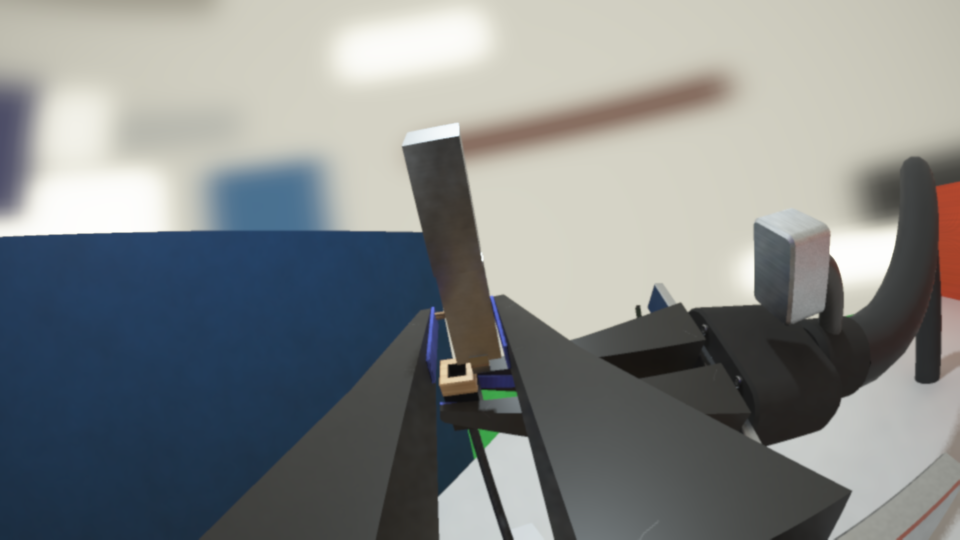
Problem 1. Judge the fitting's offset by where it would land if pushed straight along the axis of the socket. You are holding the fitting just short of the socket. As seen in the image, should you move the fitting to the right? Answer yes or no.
No
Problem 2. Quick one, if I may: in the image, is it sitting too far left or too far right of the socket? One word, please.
right
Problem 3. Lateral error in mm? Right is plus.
9.1 mm
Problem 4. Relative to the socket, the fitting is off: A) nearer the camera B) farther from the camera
A
